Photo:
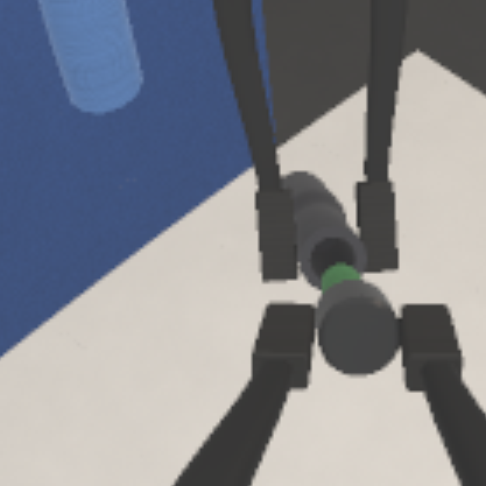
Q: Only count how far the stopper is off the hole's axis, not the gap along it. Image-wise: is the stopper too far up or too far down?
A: Too far down
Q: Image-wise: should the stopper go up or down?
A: Up
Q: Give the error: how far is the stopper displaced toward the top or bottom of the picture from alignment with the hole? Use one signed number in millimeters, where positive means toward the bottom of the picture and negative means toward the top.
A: +2.4 mm
